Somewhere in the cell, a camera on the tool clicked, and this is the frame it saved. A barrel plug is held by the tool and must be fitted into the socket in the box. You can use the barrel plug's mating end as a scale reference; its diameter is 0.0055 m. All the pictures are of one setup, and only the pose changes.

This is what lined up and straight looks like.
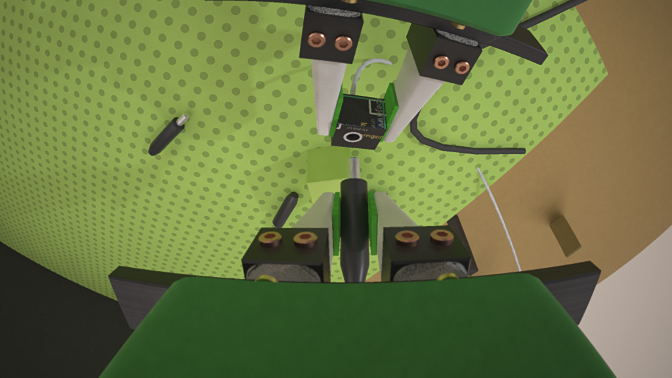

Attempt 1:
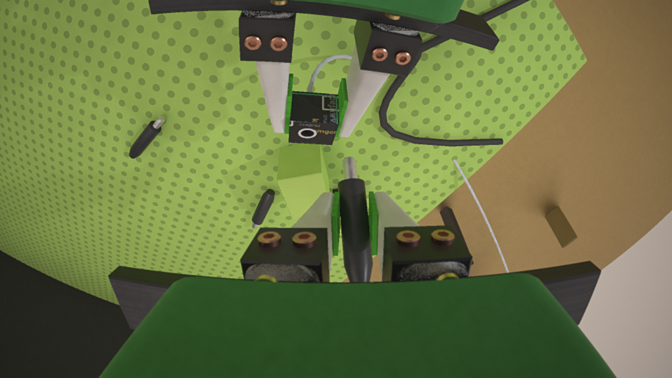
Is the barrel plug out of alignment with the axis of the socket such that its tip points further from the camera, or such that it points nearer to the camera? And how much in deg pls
1° nearer

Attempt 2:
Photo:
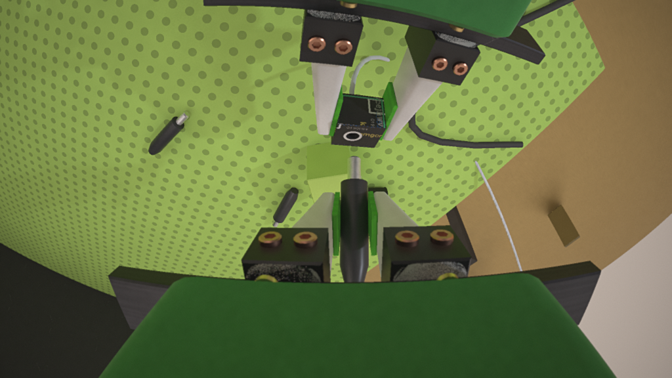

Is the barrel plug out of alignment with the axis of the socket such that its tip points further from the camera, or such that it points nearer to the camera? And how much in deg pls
1° nearer

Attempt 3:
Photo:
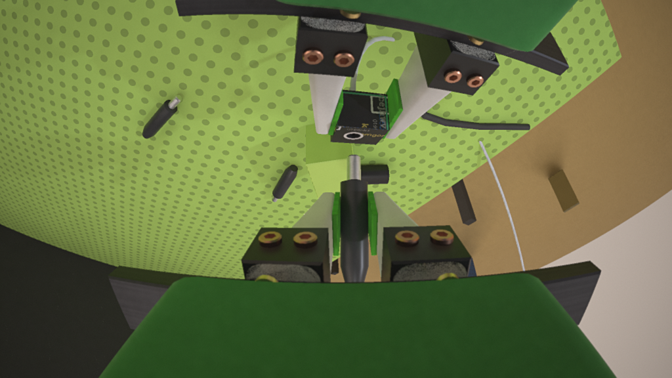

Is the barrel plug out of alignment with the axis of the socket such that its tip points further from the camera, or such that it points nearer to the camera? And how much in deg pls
0°
